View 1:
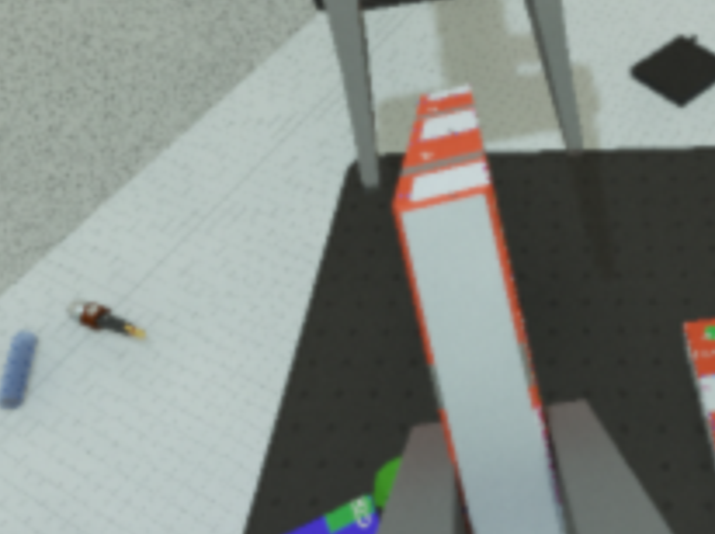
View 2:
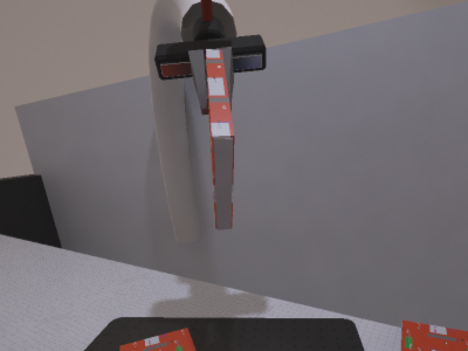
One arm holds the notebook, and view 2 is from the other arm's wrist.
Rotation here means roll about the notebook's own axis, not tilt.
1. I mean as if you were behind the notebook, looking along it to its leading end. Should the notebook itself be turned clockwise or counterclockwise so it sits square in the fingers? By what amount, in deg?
clockwise, 5.7°
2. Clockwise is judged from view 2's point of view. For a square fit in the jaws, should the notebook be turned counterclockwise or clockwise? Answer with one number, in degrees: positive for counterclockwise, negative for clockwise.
5.7
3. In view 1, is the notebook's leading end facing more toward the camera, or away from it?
away
